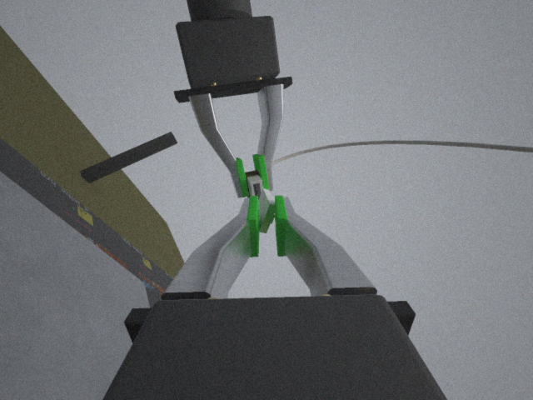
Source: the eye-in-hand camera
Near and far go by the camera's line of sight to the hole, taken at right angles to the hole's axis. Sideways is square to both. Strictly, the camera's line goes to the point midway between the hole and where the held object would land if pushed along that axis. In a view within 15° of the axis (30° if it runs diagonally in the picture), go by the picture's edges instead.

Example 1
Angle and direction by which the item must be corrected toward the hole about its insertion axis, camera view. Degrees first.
27° counterclockwise

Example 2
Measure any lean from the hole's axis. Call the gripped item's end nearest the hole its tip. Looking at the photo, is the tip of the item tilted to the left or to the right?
To the right.

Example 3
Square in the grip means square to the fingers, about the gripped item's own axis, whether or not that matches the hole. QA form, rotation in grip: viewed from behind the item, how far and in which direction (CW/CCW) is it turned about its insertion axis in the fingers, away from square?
21° CW

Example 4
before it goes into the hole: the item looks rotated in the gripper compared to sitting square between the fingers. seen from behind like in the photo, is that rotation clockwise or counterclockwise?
clockwise

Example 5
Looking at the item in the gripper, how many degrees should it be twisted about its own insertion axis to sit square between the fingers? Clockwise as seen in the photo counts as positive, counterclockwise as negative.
-21°
